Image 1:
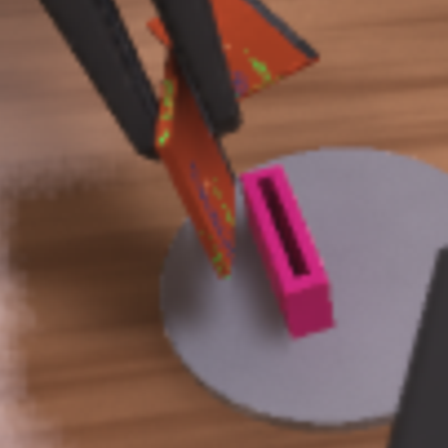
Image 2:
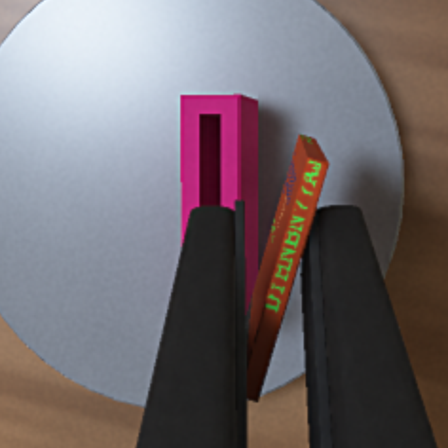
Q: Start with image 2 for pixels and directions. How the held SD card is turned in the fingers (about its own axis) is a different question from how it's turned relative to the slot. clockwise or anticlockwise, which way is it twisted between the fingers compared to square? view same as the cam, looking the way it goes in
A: clockwise

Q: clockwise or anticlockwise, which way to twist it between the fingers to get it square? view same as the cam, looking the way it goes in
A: anticlockwise

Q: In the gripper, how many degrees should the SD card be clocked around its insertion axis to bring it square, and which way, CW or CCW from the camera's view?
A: 16° CCW

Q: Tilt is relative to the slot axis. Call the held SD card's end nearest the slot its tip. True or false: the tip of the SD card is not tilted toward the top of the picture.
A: False

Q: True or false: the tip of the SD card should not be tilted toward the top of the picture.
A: True

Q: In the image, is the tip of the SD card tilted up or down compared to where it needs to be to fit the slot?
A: up

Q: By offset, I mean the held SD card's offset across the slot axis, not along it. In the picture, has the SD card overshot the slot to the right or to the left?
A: It has overshot to the right.

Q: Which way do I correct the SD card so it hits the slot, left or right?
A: left

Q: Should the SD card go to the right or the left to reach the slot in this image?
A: The left

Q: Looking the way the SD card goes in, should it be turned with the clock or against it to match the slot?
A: Against it

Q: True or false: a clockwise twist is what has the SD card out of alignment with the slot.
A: True

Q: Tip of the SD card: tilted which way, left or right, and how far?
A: 8° to the left

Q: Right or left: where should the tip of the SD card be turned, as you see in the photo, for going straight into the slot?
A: right

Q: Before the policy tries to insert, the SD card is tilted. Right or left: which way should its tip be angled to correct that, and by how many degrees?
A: Right, 8 degrees

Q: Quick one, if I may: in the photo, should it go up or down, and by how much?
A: Up, 1.9 mm
